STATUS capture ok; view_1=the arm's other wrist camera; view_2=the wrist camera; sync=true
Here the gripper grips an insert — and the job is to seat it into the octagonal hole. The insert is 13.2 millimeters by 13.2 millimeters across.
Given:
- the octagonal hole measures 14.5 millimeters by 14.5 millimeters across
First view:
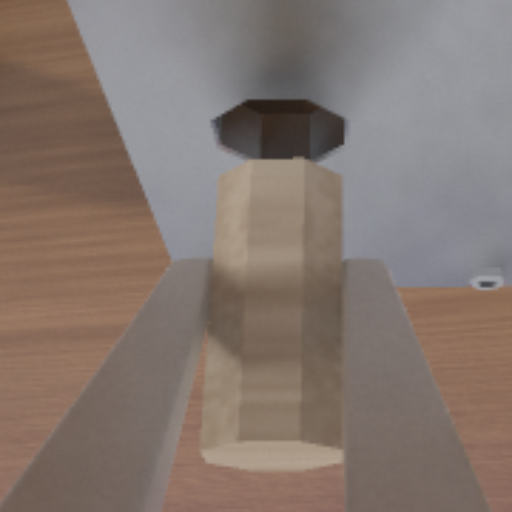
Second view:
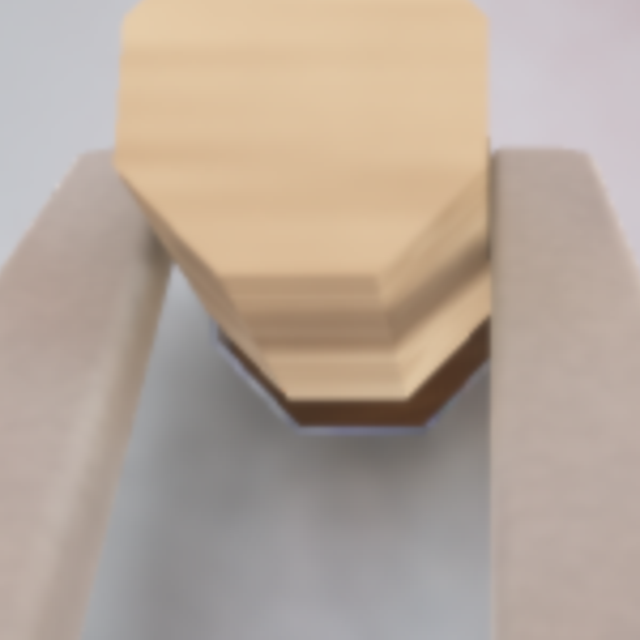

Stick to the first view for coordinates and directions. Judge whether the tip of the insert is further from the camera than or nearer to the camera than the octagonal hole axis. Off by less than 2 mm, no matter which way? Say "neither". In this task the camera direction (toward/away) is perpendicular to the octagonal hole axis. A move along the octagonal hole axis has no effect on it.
neither
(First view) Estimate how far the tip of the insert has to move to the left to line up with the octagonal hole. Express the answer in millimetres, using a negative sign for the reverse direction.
0
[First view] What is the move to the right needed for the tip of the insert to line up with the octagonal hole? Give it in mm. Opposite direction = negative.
0
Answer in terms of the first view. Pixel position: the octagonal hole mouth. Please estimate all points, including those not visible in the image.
x=281, y=134
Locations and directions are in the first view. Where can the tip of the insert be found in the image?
x=281, y=187
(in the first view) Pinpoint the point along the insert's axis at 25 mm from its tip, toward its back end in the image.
x=274, y=420
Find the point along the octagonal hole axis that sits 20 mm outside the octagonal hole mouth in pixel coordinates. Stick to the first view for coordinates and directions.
x=275, y=303
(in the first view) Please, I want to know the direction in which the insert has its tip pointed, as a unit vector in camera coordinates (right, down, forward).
[-0.01, -0.86, 0.52]
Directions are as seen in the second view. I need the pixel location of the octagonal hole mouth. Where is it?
x=363, y=277
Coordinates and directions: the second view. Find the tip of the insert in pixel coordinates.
x=350, y=254
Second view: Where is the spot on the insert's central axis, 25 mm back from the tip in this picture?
x=309, y=114
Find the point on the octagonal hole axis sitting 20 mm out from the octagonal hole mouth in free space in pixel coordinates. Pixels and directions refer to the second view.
x=339, y=182
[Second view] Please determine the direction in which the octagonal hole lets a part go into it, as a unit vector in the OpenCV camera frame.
[0.00, 0.39, 0.92]
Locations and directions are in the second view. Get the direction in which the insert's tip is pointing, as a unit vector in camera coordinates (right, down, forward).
[0.01, 0.39, 0.92]
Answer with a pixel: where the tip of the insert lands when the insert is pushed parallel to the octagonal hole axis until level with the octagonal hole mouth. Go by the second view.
x=358, y=283
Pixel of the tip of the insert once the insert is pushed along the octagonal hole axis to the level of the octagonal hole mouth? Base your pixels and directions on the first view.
x=283, y=133
